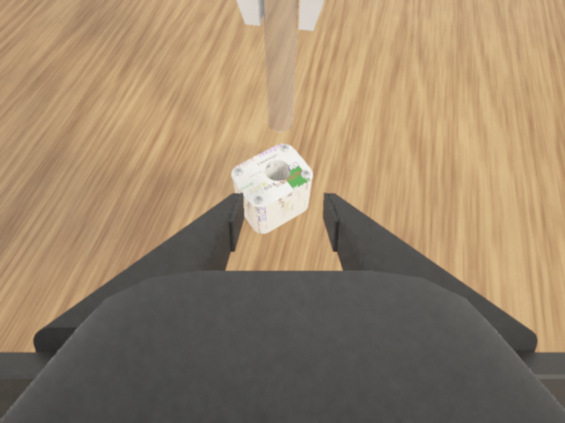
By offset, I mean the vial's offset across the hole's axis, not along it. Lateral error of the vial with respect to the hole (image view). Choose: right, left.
Right

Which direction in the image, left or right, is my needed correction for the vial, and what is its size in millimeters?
Left, 1.7 mm

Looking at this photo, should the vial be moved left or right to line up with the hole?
It should be moved left.
